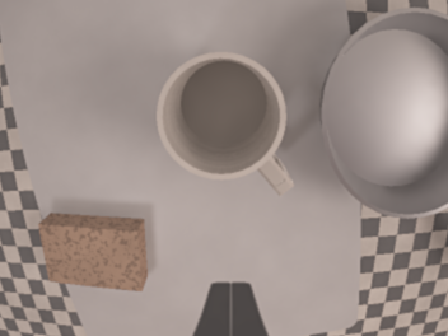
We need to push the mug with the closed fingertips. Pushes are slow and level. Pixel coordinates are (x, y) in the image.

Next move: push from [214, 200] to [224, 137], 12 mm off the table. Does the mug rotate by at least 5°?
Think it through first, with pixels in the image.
In the image, it goes mostly up.
The center of mass is at [228, 114].
The push's line passes through the center of mass.
Pushing up, through the center of mass, slides it with almost no turn.
Answer: No.
